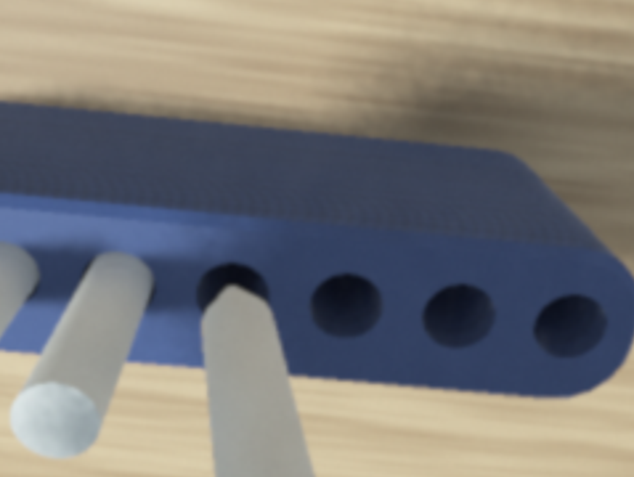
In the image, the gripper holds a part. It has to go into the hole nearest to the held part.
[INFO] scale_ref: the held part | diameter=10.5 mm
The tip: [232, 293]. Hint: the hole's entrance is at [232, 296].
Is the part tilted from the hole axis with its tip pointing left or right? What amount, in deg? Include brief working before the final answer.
Tip at [232, 293]
30 mm back along its center line: [253, 416]
If it were straight, that would be at [214, 417]
The difference has a component of 39.2 px right
At about 8.39 px/mm, that's 39.2 / 8.39 = 4.7 mm
Its rear end leans asin(4.7 / 30) = 9° that way, so its tip points left
Answer: Left, 9°
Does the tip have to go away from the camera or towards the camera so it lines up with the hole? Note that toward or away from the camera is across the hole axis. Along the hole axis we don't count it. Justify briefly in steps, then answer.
Tip at [232, 293], hole at [232, 296]
Gap along the axis ≈ 1.5 mm
Pushed straight in, it lands at [232, 289]
Its miss has a component of 6.9 px towards the camera
Scale that way ≈ 5.54 px/mm
Offset = 6.9 / 5.54 = 1.2 mm
Answer: Away
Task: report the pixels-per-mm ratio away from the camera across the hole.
5.5
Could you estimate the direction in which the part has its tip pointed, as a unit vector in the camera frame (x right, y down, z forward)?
[-0.16, -0.31, 0.94]
